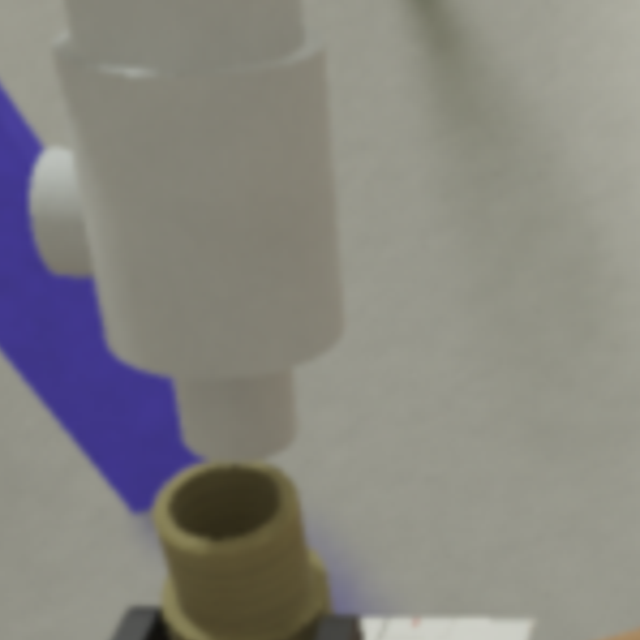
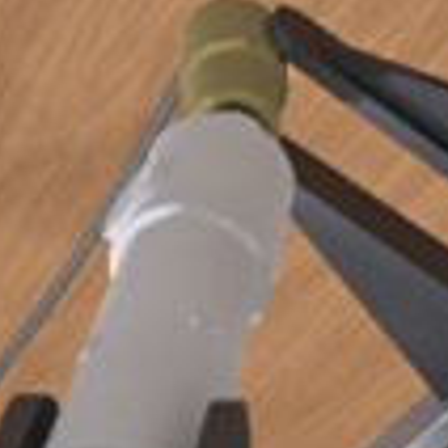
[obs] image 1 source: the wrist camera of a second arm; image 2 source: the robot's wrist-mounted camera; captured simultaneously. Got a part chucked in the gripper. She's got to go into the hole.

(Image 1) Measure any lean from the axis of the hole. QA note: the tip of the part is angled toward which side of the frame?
Left
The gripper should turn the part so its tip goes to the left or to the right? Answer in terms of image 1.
So the tip goes to the right.
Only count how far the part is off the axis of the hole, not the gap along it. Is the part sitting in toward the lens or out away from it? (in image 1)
out
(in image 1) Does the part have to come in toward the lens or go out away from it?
in
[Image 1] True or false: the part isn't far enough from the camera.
False
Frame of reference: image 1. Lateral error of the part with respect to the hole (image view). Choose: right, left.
Right
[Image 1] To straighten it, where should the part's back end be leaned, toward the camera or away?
It should be leaned toward the camera.
